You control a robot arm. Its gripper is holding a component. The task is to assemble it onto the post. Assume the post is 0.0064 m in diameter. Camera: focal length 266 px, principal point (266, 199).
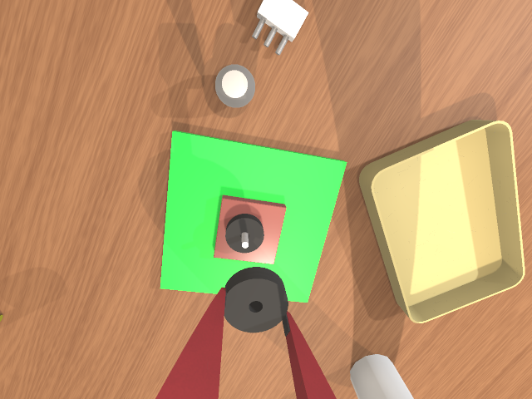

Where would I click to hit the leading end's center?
(254, 293)
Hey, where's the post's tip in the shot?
(245, 245)
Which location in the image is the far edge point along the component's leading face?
(255, 317)
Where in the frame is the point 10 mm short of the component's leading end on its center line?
(255, 304)
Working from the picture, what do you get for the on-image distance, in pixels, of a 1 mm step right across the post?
1.1
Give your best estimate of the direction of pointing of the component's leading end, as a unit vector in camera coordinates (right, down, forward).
[-0.09, -0.32, 0.94]
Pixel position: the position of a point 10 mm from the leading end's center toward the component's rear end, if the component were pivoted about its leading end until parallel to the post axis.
(255, 304)
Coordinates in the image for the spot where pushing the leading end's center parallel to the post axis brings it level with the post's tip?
(250, 234)
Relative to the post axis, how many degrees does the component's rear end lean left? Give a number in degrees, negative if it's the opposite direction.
0
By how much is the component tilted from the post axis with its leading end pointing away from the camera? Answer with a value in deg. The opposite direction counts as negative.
0
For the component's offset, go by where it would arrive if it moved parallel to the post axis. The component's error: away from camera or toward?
Toward the camera.
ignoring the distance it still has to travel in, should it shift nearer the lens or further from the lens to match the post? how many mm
further from the lens, 9.9 mm
